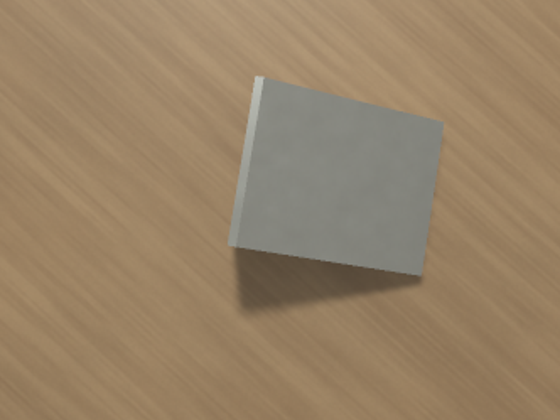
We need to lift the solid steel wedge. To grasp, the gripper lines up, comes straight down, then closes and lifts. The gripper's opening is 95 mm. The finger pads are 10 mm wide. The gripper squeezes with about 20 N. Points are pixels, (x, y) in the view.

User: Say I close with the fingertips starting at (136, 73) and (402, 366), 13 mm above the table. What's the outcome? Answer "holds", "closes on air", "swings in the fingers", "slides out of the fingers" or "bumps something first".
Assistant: slides out of the fingers
